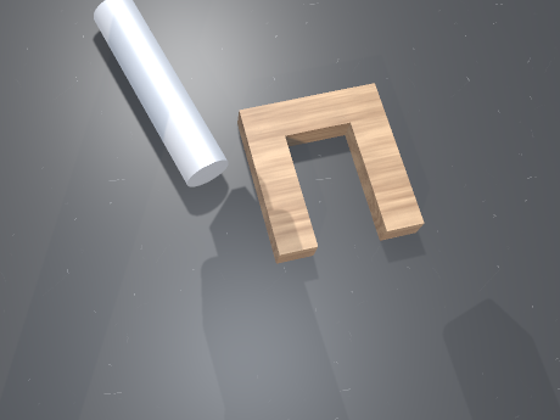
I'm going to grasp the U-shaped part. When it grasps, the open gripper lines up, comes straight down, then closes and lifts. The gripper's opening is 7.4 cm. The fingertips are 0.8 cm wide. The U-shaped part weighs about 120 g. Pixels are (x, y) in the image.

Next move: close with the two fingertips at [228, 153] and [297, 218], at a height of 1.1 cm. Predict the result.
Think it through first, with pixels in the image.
Way in: a finger hits the U-shaped part at [300, 220].
Answer: A finger hits the U-shaped part on the way in.
